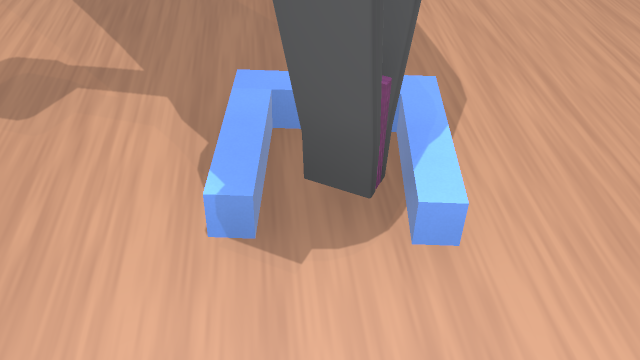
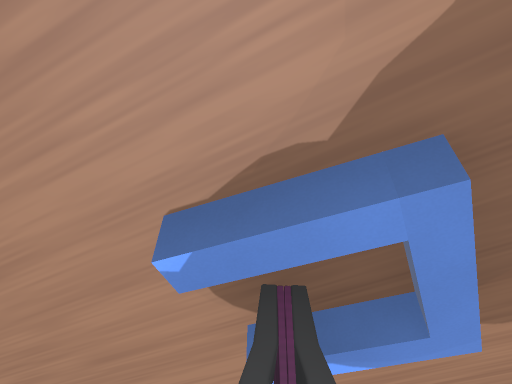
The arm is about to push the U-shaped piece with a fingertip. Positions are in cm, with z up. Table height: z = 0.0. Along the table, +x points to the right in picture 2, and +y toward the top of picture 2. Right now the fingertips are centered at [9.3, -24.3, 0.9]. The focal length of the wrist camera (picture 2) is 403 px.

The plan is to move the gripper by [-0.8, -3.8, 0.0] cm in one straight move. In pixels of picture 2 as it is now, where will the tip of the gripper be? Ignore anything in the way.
[254, 363]

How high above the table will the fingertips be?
0.9 cm

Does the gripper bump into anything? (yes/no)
yes

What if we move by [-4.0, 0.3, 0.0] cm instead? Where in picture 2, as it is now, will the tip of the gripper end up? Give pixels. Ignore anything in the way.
[152, 299]
